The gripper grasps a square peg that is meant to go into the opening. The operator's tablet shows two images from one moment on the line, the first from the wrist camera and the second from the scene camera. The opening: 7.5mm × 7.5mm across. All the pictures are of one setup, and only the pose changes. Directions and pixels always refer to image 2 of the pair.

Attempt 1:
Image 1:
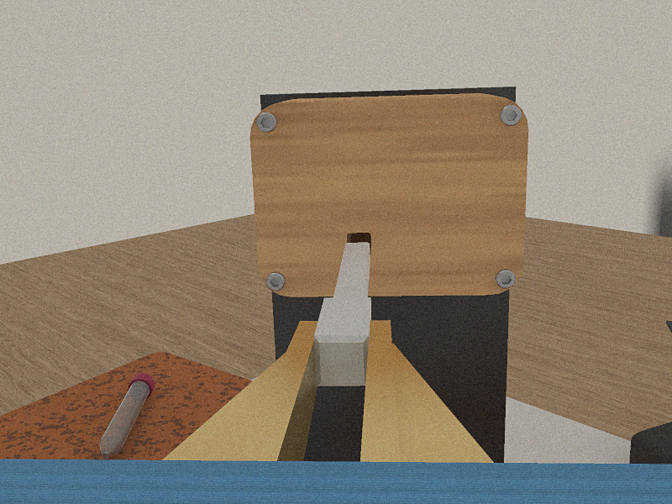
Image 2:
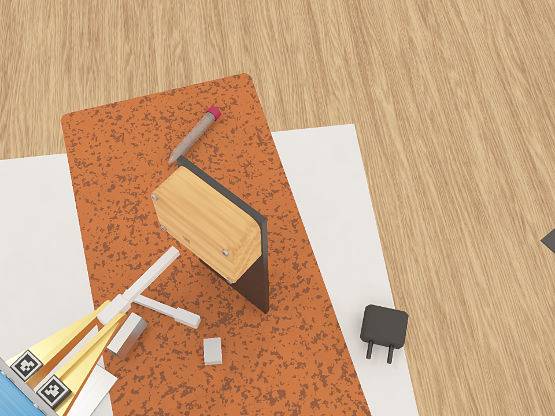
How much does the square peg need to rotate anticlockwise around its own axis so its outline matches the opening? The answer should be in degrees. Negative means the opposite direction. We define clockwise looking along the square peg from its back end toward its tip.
0.0

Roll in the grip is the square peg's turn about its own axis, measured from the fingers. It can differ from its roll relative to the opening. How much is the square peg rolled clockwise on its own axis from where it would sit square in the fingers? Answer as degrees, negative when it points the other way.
0.0

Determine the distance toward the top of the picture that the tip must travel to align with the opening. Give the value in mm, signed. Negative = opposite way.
0.0

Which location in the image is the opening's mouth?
(186, 239)

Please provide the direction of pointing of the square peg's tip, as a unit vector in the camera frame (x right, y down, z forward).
[0.64, -0.67, 0.38]

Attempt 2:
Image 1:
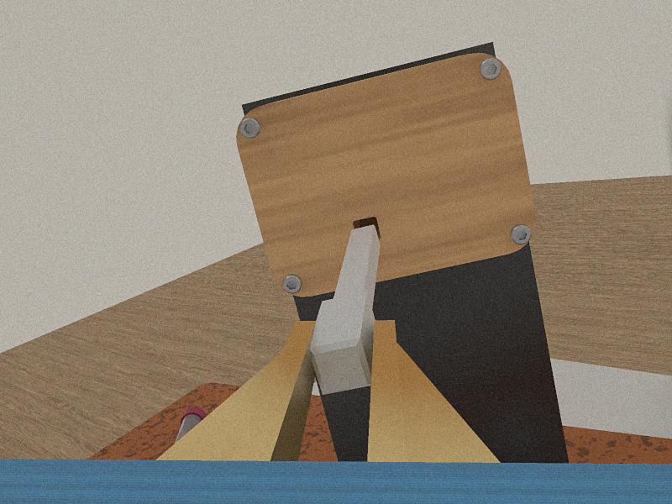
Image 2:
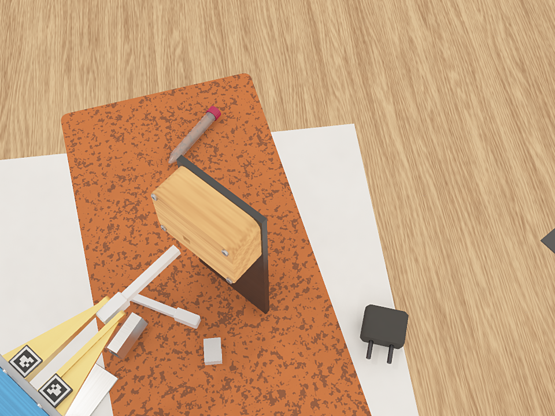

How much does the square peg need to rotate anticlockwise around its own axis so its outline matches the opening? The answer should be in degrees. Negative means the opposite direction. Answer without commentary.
-1.5

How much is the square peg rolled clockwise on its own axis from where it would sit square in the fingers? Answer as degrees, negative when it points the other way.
-13.3

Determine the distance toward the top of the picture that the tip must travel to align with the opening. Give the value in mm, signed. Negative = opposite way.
-0.1

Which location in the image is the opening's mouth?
(186, 239)

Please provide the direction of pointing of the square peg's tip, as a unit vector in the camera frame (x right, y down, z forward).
[0.69, -0.66, 0.30]

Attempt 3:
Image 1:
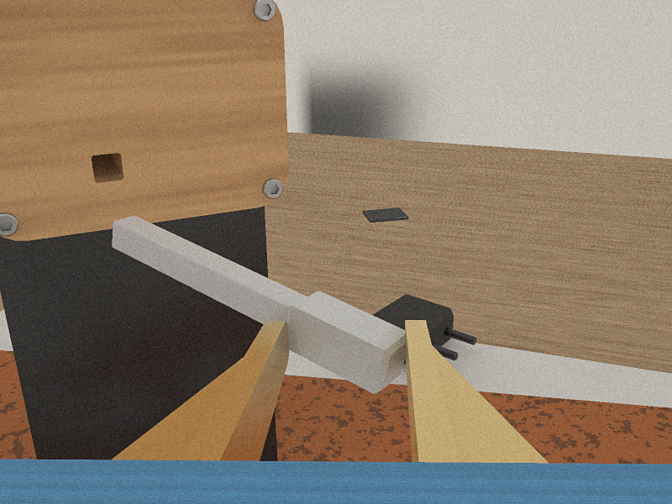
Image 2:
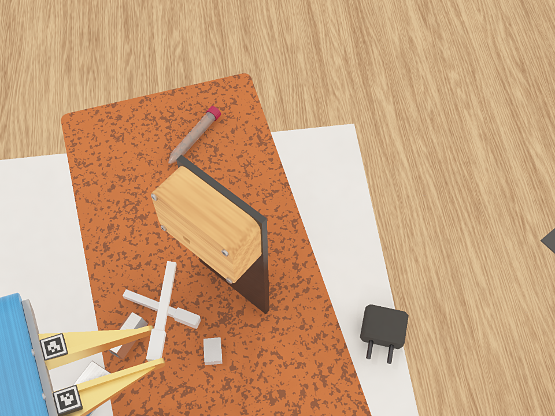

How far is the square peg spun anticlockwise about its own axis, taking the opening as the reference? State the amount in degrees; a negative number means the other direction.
-7.4

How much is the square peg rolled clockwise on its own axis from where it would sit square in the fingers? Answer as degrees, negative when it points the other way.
+23.5

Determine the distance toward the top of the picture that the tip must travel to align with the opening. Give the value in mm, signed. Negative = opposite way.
+4.7

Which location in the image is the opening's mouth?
(186, 239)

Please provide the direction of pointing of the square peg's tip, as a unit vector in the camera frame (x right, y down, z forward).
[0.13, -0.93, 0.34]

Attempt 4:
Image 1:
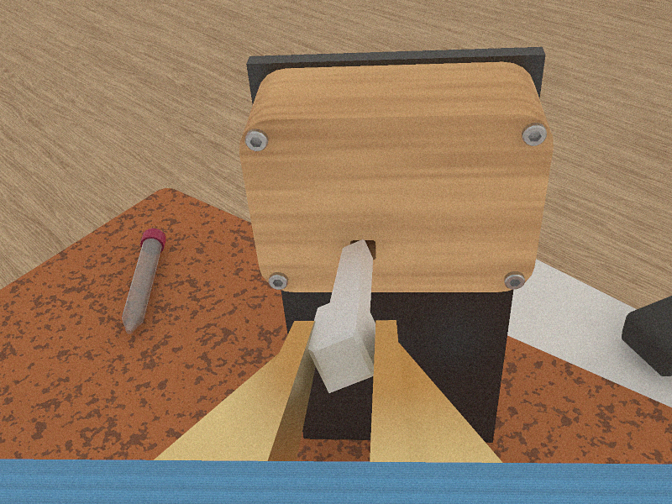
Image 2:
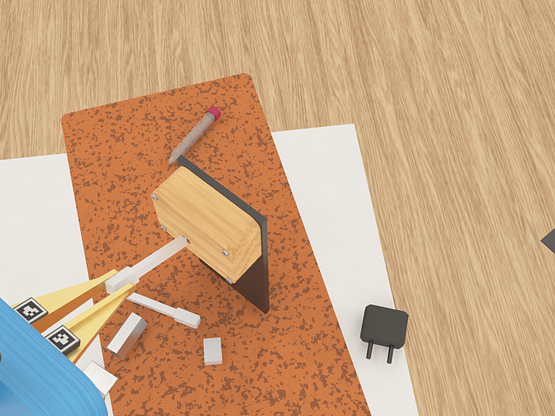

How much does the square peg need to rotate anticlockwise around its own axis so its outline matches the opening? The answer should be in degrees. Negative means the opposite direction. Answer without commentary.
-22.6

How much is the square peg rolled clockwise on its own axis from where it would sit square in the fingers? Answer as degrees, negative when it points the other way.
-22.6

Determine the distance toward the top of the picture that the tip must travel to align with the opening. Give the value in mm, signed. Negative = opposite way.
-1.4

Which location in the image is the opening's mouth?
(186, 239)

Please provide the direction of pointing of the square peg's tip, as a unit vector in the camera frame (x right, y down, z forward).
[0.57, -0.41, 0.71]

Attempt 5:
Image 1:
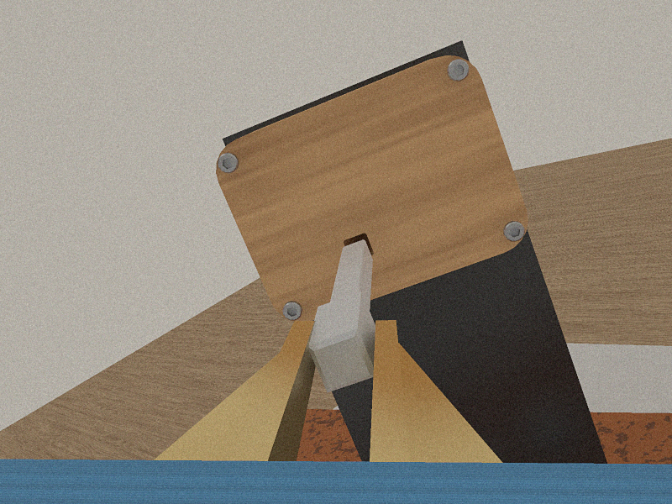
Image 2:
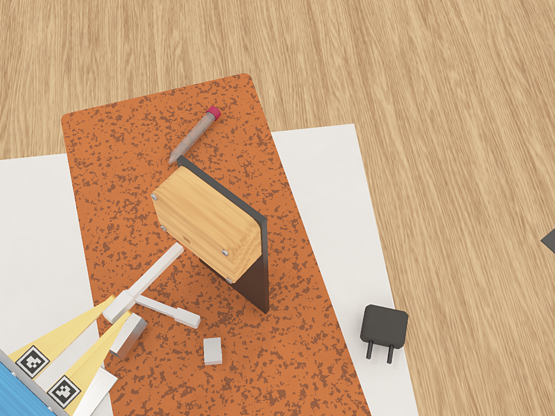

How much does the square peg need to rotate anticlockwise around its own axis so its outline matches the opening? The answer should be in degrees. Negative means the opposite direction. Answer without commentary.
0.0

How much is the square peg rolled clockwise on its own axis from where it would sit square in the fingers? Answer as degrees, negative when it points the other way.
-20.0

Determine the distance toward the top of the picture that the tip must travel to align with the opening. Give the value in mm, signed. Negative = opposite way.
0.0

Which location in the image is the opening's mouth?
(186, 239)

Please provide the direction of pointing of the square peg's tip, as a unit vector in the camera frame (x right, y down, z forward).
[0.64, -0.67, 0.38]
